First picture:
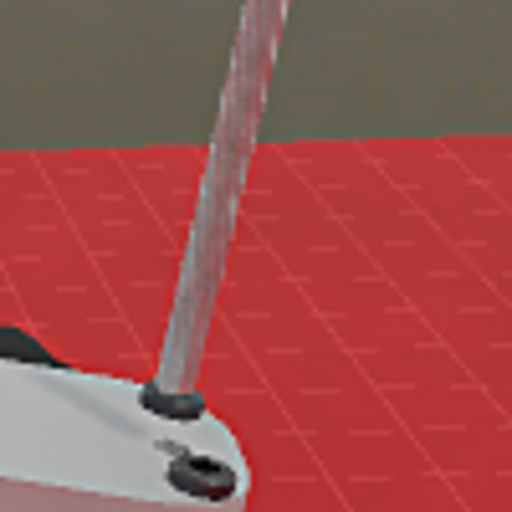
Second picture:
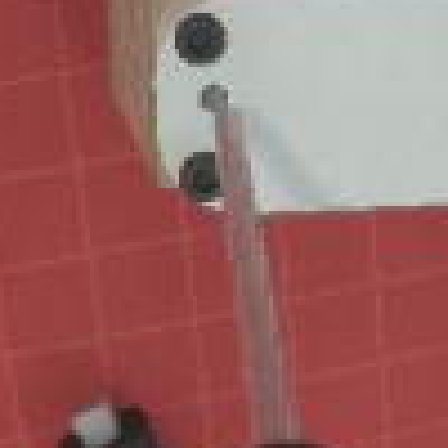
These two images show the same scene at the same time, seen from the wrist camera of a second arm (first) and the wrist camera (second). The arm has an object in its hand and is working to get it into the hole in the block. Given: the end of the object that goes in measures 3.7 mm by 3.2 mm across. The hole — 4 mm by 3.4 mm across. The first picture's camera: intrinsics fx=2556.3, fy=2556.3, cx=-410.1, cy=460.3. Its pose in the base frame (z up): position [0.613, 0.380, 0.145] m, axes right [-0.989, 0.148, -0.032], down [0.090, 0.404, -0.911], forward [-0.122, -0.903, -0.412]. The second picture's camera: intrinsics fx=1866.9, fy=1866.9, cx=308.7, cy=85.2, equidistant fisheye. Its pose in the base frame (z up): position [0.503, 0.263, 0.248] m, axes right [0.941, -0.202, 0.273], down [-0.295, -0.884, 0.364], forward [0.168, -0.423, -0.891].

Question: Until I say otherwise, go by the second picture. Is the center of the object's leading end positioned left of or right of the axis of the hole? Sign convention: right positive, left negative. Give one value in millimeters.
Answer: 1
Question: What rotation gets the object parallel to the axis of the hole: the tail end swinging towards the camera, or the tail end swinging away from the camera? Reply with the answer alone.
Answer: Towards
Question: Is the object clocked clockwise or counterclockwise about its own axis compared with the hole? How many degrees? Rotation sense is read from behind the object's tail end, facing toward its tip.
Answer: Hard to tell from this view: probably between 24 degrees clockwise and 13 degrees counterclockwise. I'd look again from closer, or from another side.
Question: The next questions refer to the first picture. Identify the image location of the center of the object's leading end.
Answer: (173, 390)
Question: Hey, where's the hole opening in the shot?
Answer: (170, 447)
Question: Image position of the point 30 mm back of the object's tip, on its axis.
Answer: (248, 78)
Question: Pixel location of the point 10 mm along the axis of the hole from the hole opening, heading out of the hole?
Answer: (197, 351)
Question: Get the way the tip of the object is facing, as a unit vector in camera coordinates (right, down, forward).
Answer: [-0.14, 0.92, 0.36]
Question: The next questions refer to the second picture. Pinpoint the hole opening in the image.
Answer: (213, 98)
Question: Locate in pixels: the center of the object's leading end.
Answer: (226, 116)
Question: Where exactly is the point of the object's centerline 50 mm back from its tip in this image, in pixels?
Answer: (261, 351)
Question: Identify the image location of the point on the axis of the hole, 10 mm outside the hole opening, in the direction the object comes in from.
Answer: (217, 131)
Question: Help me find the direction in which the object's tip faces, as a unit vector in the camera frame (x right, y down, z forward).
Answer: [-0.11, -0.43, 0.90]
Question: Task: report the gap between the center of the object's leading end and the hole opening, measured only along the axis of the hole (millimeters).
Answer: 6 mm
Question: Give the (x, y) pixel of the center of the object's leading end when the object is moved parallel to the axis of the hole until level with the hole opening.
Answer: (224, 97)
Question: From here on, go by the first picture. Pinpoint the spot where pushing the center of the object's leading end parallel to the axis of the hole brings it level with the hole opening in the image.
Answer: (158, 445)
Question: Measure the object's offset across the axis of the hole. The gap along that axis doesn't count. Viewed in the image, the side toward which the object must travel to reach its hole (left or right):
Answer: Right
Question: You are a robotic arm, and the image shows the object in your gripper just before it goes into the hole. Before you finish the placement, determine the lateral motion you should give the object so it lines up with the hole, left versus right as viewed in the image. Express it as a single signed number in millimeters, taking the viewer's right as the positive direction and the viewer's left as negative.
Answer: +1 mm
